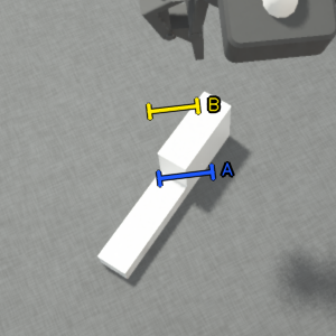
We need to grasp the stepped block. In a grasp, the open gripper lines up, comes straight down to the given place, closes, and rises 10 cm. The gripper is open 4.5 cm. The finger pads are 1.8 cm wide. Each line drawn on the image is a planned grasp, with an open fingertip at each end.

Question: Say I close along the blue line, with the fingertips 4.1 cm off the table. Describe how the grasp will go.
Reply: It slips out as the fingers close.
